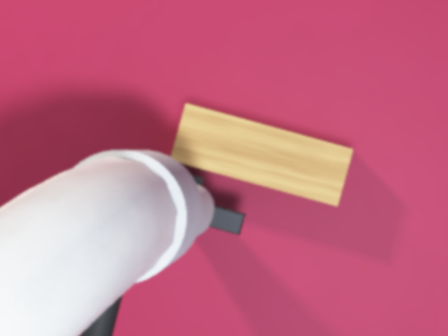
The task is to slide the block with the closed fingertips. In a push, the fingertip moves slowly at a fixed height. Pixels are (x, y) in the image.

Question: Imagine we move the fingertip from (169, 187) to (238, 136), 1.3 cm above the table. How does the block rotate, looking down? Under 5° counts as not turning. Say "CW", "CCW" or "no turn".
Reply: CW
